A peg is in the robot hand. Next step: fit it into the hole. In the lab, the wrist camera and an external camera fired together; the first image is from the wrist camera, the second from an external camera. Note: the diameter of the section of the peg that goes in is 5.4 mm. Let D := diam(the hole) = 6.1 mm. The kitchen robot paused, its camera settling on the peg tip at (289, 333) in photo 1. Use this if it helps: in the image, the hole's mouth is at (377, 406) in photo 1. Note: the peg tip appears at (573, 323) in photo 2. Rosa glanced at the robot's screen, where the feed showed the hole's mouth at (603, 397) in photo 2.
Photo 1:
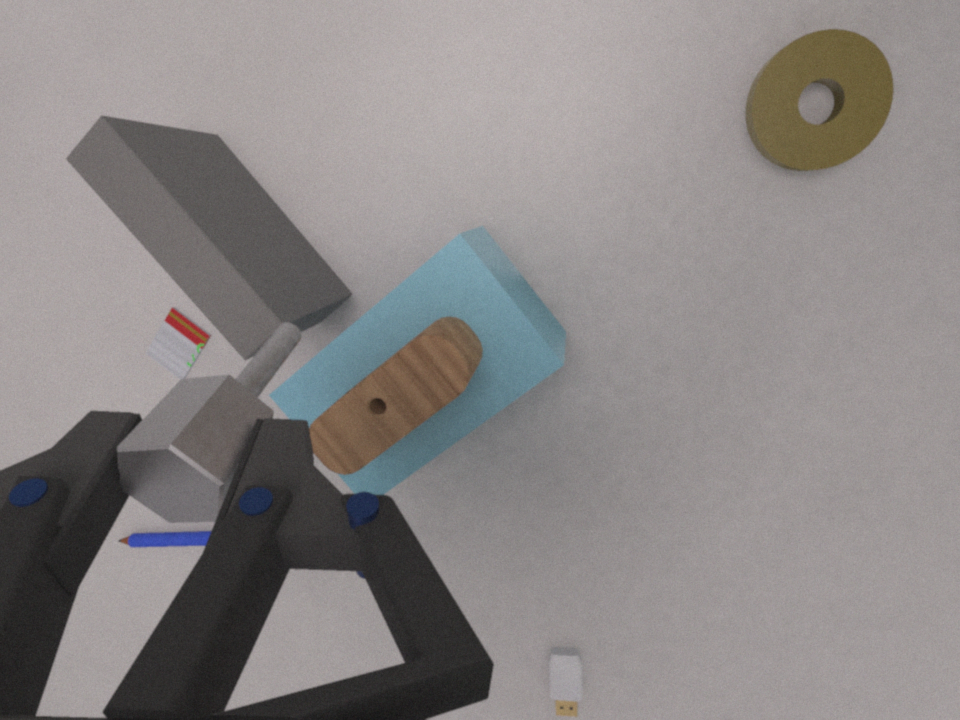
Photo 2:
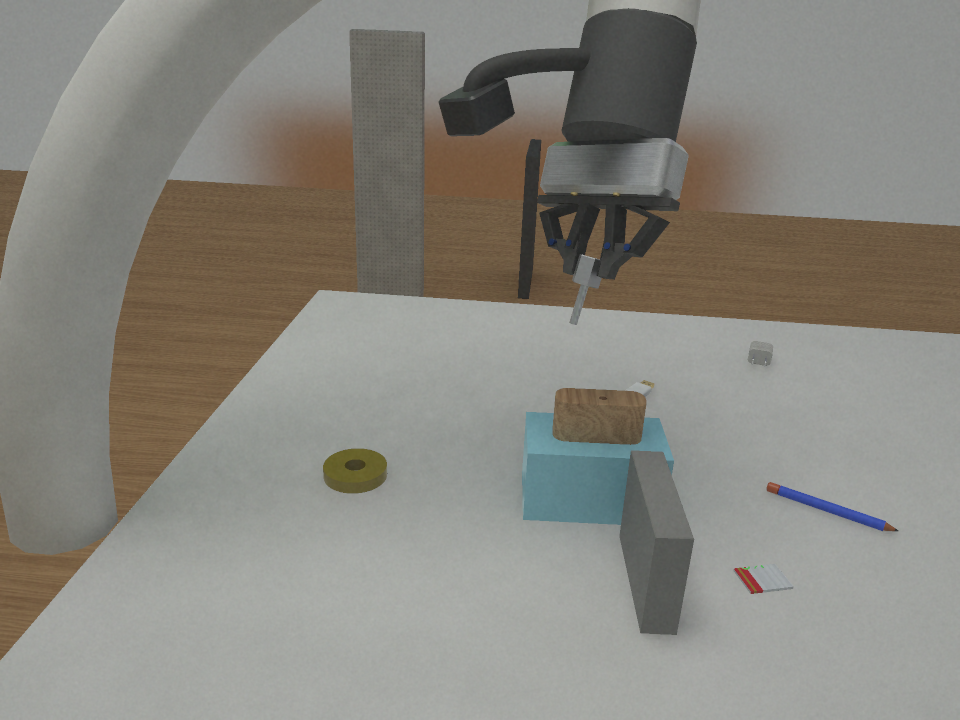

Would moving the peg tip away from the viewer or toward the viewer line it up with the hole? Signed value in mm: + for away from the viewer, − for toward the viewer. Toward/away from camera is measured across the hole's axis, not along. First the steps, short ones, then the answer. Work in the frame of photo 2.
Photo 2: tip at (573, 323), hole at (603, 397)
Photo 1: tip at (289, 333), hole at (377, 406)
Let g be the gap along the axis, d the offset away from photo 2's camera, and s the offset to the right in photo 2
s ≈ -26.1 mm
In photo 2 it looks 46.6 mm out along the axis: 0.89 g + 0.45 d + 0.01 s = 46.6
In photo 1 it looks -24.9 mm across the axis (right is positive): 0.96 d - 0.27 s = -24.9
Solving: g = 69.5 mm, d = -33.3 mm
Answer: 33.3
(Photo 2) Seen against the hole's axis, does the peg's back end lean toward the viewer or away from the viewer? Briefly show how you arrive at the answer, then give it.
If it were straight, the peg would be seen about 68° from end-on
It's seen about 84° from end-on
Its back end leans 84 - 68 = 16° away from the viewer, so its tip points toward the viewer
Answer: away
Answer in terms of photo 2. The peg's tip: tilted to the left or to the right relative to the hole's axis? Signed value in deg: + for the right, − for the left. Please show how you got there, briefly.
Tip at (573, 323)
30 mm back along its center line: (586, 280)
If it were straight, that would be at (576, 281)
The difference has a component of 8.9 px to the right
At about 1.53 px/mm, that's 8.9 / 1.53 = 5.8 mm
Its back end leans asin(5.8 / 30) = 11° that way, so its tip points to the left
Answer: -11
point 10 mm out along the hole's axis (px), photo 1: (367, 417)
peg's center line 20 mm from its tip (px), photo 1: (246, 388)
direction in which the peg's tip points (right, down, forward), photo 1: [0.16, -0.57, 0.81]
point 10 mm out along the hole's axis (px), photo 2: (604, 385)
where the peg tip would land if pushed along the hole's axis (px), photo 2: (564, 414)
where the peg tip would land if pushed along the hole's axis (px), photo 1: (385, 286)
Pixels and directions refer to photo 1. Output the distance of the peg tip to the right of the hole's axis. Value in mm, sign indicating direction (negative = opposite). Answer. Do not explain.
4.6
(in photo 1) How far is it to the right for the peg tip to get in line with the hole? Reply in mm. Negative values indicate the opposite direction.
-4.6
